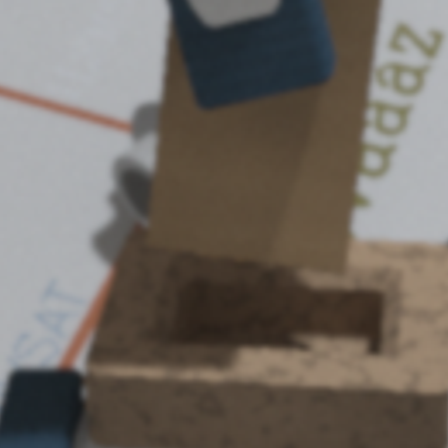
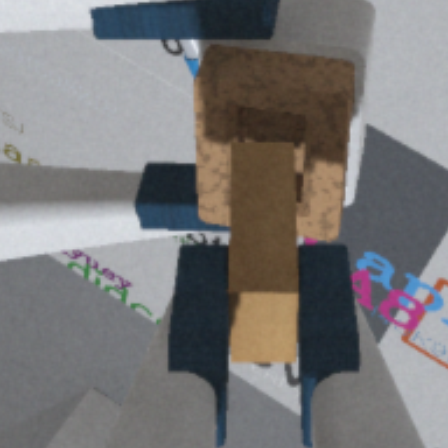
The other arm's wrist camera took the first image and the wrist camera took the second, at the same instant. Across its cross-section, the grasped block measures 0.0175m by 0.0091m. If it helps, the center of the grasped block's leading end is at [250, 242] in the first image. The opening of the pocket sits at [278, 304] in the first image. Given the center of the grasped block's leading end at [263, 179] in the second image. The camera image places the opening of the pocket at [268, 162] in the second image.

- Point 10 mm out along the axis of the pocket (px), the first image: [277, 209]
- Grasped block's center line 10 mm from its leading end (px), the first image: [263, 136]
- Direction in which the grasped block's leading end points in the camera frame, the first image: [-0.11, 0.95, 0.29]
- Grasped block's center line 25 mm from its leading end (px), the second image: [263, 324]
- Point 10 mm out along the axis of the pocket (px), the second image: [256, 208]
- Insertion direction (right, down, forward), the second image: [0.21, -0.62, 0.75]
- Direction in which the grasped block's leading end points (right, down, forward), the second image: [0.02, -0.71, 0.70]
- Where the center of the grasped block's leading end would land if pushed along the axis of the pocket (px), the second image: [270, 151]
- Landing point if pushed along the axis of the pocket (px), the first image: [251, 300]
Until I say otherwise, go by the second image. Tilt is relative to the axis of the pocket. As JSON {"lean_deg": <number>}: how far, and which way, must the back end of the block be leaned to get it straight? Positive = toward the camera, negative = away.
{"lean_deg": 4}
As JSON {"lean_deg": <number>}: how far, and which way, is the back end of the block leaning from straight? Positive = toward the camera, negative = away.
{"lean_deg": -4}
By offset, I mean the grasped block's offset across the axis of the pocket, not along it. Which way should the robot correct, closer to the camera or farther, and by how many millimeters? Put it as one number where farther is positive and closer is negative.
+2.5 mm
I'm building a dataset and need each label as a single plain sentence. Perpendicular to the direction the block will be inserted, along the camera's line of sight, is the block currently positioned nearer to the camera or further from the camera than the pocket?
It is positioned nearer to the camera.
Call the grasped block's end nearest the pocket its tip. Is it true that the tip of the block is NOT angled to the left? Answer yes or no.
no
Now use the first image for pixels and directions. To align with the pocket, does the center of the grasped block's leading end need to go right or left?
Right
